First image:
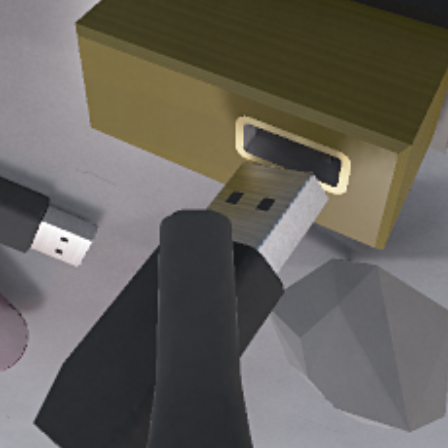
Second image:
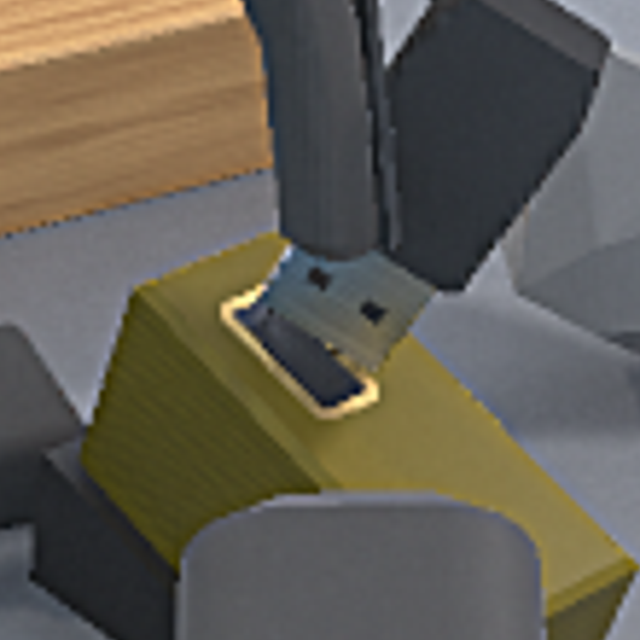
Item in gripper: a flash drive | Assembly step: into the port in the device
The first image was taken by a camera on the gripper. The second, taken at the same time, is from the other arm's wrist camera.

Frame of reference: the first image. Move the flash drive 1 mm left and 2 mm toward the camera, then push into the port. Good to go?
Not yet. Tilt the flash drive's back end 4 degrees right and 12 degrees toward the camera, pivoting on its tip. Roll it 31 degrees clockwise, as seen from its back end. Then make that move, and push it straight in.
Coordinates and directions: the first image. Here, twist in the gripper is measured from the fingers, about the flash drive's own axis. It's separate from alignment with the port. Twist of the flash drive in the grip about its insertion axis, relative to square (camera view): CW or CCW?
CCW
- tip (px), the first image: [284, 179]
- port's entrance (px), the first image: [290, 154]
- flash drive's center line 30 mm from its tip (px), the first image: [126, 391]
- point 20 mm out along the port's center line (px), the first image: [211, 281]
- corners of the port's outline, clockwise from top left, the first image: [244, 121], [342, 159], [337, 188], [242, 150]
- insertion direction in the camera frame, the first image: [0.49, -0.58, 0.65]
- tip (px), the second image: [321, 324]
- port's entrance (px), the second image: [299, 351]
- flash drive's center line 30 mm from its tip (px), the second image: [494, 82]
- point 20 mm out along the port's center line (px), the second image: [361, 182]
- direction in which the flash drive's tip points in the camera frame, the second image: [-0.47, 0.69, 0.55]
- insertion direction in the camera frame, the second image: [-0.27, 0.74, 0.62]
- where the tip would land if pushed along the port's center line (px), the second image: [315, 340]
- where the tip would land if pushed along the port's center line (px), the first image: [291, 168]
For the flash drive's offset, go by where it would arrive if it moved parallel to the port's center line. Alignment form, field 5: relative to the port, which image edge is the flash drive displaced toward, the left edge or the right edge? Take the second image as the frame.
Right edge
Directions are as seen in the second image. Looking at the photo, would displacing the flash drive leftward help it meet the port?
Yes
